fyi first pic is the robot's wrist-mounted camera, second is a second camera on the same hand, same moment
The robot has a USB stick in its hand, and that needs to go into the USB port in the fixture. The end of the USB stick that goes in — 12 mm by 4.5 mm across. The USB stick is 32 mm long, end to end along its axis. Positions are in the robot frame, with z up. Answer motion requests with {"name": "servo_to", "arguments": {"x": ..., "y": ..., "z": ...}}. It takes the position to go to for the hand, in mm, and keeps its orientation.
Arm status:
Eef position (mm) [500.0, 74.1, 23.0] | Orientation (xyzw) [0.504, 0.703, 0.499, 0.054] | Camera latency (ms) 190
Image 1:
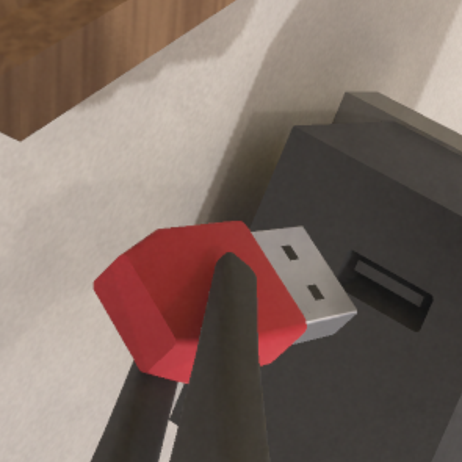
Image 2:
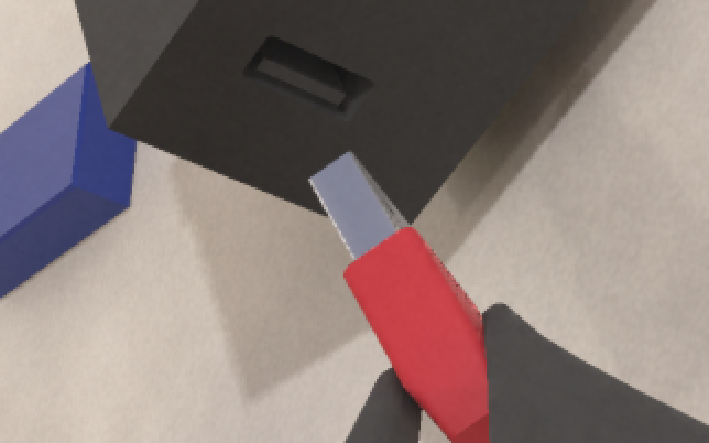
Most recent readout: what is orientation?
[0.504, 0.703, 0.499, 0.054]

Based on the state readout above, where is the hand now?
[500.0, 74.1, 23.0]
